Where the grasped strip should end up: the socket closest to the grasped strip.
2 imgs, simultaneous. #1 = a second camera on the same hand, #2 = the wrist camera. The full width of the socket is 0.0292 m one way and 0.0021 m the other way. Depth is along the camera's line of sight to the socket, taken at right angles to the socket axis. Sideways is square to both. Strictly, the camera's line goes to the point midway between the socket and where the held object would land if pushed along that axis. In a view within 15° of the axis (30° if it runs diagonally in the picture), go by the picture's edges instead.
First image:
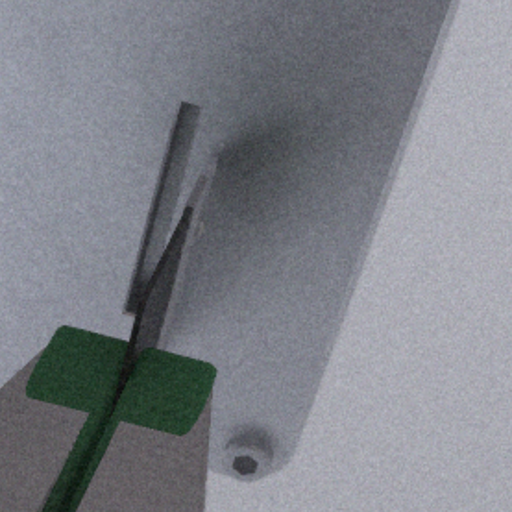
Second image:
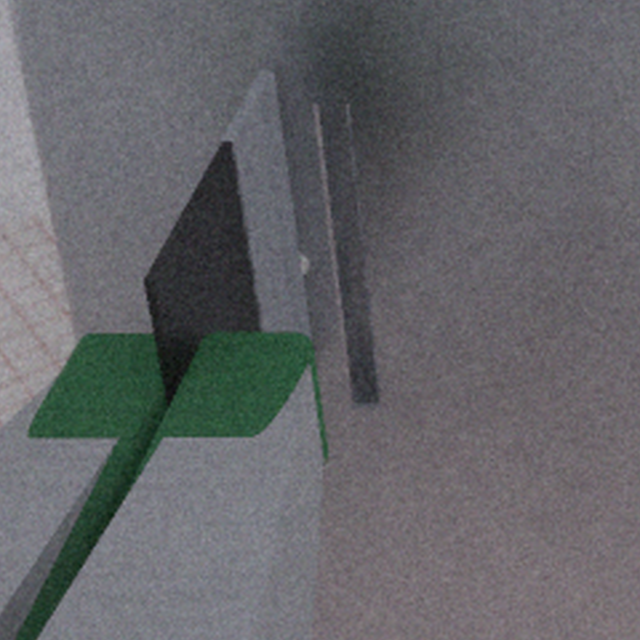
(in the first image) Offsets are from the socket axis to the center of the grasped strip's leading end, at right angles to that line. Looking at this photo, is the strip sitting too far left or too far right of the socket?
It's sitting too far right.
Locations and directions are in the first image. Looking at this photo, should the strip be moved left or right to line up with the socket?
It should be moved left.
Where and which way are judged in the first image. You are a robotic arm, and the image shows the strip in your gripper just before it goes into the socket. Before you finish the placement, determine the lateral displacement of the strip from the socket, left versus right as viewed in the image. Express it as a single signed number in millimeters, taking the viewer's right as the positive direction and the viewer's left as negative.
+4.9 mm
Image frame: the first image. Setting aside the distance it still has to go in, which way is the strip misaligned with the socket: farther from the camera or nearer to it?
Farther
